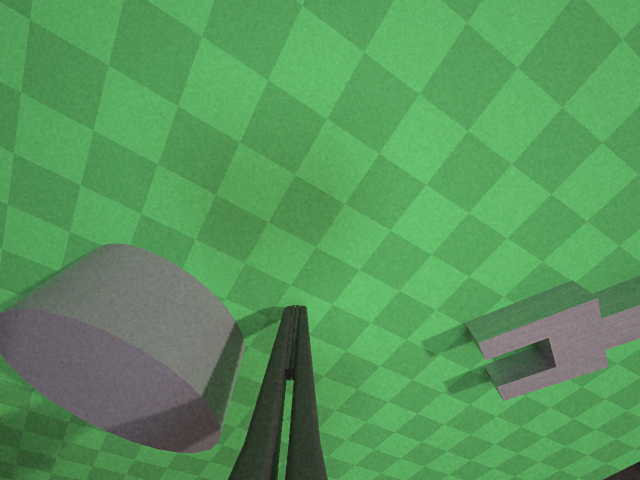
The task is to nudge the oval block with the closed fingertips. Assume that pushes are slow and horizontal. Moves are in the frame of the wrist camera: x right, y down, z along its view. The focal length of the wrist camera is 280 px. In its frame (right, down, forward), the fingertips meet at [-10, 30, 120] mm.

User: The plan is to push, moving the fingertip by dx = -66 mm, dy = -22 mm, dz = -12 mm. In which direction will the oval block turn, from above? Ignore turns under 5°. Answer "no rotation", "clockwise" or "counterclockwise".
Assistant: counterclockwise
